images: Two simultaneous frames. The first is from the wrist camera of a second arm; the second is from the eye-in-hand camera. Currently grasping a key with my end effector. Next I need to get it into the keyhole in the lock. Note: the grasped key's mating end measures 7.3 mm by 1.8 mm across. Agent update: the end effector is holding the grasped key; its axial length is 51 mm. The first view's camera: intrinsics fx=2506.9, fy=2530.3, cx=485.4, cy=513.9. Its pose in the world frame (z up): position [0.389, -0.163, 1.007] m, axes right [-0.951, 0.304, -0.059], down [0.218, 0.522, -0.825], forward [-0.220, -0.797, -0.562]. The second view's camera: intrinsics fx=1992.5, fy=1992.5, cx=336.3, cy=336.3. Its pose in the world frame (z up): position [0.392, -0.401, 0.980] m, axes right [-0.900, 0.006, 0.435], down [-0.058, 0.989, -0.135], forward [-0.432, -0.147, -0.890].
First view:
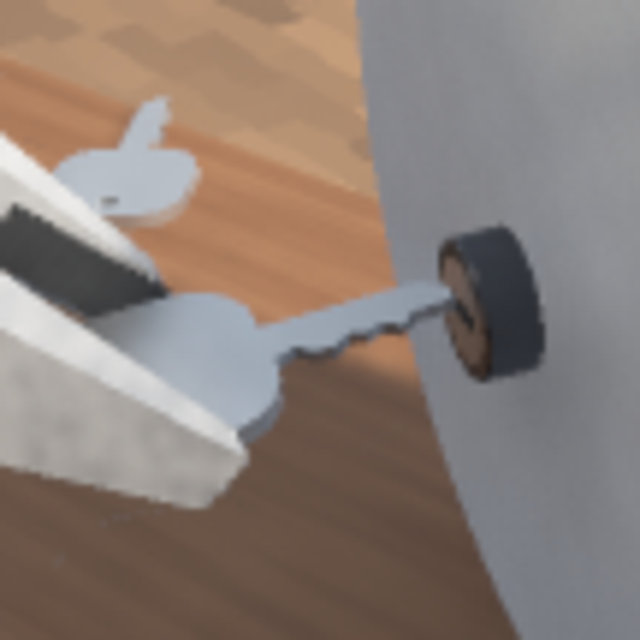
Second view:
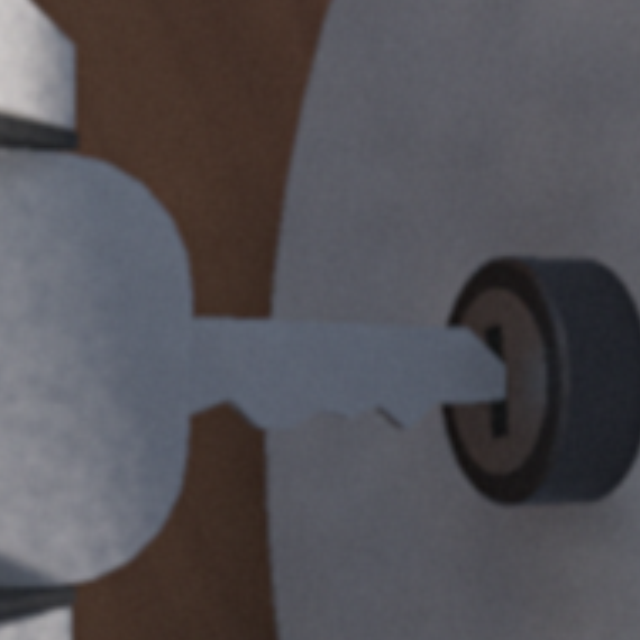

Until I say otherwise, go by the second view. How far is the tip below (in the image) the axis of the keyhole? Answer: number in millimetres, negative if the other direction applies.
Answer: 0.1
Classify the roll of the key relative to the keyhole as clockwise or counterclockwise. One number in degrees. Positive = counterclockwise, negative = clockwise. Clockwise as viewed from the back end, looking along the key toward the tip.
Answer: -7
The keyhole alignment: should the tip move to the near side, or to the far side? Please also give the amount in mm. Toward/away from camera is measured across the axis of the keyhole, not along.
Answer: Far side, 2.5 mm
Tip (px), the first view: (452, 297)
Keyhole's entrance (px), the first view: (462, 311)
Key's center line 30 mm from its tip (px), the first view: (213, 367)
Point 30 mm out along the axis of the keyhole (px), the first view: (225, 369)
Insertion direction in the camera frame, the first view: [0.93, -0.25, 0.27]
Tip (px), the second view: (499, 382)
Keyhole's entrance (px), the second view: (497, 381)
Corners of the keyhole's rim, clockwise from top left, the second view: (484, 328), (502, 323), (510, 435), (492, 439)
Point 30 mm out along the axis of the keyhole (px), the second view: (101, 385)
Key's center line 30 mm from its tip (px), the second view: (84, 369)
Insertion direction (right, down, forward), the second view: [0.90, 0.00, 0.44]
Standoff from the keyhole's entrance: 1.3 mm
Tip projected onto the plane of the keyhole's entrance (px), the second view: (515, 381)
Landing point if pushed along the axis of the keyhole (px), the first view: (461, 294)
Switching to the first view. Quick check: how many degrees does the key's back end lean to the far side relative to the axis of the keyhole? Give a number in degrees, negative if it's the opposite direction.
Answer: 5
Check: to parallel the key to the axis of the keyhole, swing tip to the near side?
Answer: No
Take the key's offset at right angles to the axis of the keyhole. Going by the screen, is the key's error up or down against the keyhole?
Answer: The error is up on the screen.
